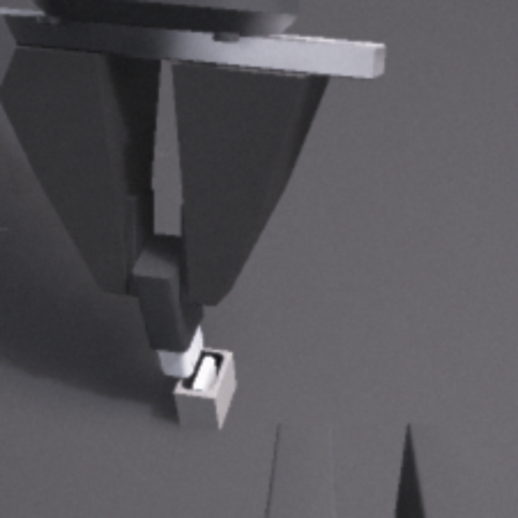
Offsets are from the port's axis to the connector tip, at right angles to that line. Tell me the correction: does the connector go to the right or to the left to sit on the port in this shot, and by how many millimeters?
To the right, 4.4 millimeters
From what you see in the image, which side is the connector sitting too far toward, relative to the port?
The left
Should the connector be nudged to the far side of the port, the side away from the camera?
No
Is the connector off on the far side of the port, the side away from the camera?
Yes
